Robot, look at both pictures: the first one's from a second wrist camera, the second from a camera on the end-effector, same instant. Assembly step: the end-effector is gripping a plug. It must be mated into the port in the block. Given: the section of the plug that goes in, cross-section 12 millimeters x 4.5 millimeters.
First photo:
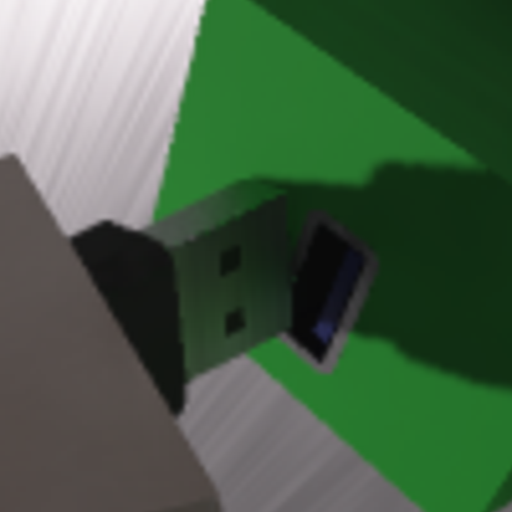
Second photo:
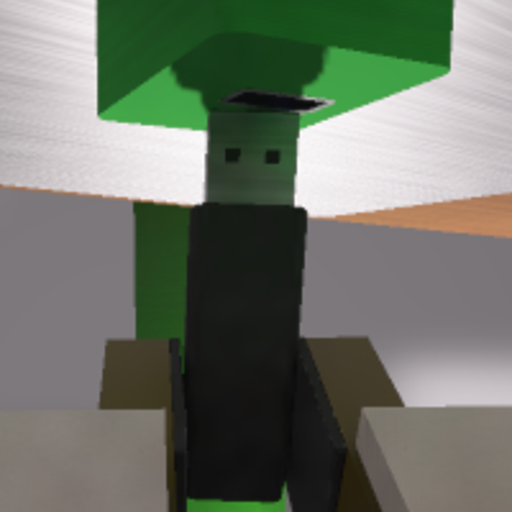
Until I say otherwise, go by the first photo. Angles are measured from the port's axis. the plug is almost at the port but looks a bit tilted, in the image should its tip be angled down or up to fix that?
its tip should be angled up.
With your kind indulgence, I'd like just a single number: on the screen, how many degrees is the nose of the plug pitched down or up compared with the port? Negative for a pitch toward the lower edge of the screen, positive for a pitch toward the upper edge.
-2°
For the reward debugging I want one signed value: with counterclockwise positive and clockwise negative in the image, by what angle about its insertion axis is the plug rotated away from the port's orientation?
25°
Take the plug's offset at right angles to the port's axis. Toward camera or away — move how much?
1.9 mm toward the camera.
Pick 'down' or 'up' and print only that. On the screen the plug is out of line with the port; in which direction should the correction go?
down
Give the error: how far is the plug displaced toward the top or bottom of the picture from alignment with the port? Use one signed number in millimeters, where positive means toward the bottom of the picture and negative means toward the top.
-4.7 mm
